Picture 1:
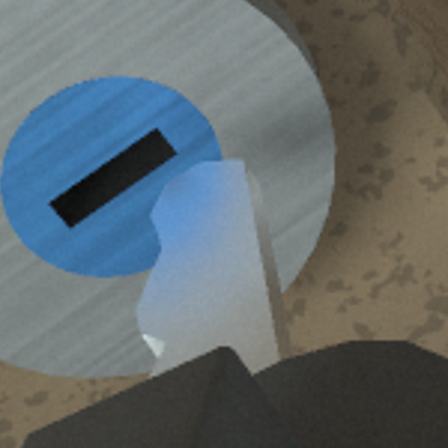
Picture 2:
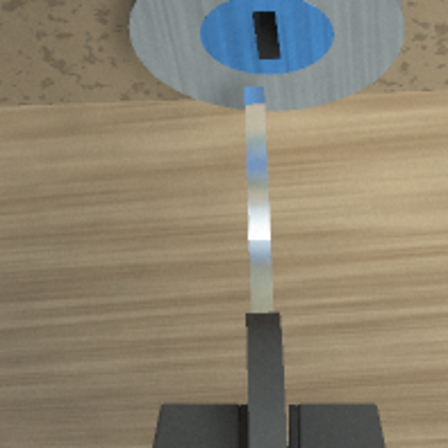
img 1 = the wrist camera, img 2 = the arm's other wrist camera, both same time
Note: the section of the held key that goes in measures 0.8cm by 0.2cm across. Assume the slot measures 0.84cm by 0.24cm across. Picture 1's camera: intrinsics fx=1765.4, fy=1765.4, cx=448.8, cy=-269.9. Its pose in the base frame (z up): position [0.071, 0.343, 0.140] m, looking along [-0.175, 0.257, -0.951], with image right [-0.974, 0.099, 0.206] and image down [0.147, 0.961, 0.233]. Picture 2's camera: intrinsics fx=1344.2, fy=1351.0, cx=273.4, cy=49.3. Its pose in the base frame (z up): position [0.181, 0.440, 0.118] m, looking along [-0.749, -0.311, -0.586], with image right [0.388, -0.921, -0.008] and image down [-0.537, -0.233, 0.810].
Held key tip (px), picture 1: [191, 185]
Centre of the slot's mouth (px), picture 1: [113, 177]
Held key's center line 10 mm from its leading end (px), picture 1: [200, 262]
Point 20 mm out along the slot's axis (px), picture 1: [122, 356]
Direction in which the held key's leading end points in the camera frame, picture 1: [-0.19, -0.19, 0.96]
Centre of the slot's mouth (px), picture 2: [266, 35]
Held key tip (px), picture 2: [254, 93]
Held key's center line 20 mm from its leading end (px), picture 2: [260, 266]
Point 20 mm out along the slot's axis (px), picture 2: [264, 205]
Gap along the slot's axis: 4.1 mm
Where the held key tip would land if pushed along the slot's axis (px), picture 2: [254, 61]
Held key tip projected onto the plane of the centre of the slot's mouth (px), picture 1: [187, 154]
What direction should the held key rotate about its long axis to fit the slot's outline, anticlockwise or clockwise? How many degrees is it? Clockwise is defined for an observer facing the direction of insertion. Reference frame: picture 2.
4° anticlockwise
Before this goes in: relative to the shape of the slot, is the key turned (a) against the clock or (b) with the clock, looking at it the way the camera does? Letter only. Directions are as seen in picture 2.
b
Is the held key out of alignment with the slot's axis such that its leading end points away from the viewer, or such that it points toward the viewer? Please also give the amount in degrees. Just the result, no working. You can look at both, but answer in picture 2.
0°
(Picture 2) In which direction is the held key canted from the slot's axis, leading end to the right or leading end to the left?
Left
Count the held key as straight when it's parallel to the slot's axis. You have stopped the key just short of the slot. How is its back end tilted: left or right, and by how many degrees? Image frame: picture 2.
Right, 3°
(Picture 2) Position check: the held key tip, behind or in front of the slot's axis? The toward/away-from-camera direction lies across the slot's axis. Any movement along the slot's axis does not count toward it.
Behind
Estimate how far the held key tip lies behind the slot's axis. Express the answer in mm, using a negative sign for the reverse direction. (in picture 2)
+4.7
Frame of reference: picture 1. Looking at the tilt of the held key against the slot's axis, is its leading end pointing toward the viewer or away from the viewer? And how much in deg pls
3° away
